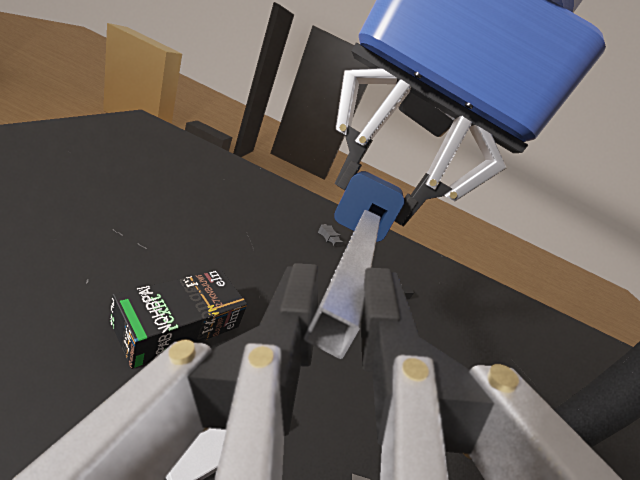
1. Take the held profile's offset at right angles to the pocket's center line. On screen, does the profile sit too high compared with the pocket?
Yes

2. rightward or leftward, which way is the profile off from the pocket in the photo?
leftward

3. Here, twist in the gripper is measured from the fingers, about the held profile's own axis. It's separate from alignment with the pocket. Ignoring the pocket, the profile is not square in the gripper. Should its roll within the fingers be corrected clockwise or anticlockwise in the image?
Anticlockwise
